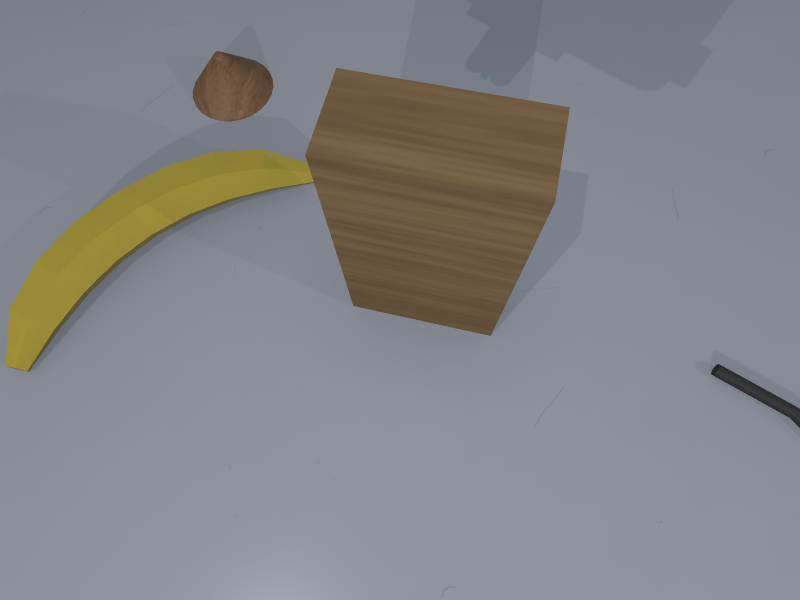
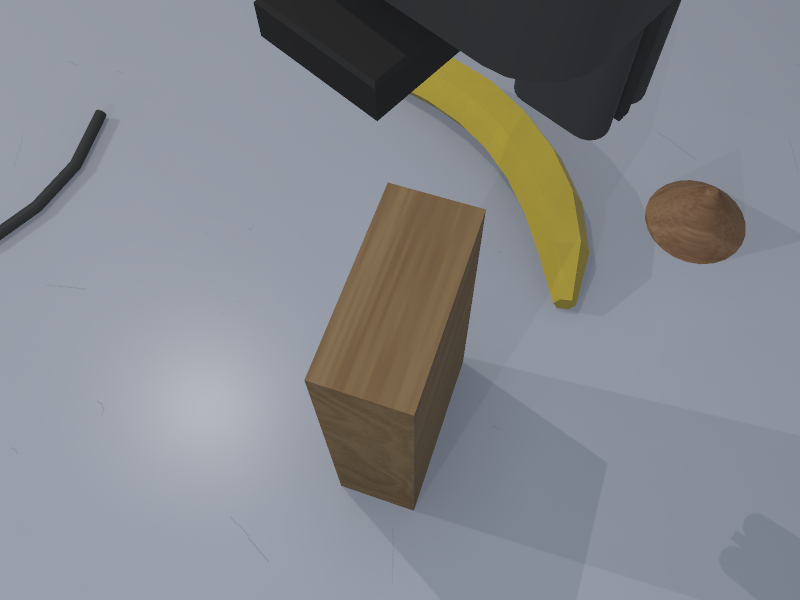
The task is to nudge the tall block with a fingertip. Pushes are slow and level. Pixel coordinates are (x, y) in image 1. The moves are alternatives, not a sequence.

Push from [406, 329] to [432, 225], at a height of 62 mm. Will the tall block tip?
Yes.

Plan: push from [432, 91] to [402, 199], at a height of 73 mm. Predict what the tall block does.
It starts to tip over.
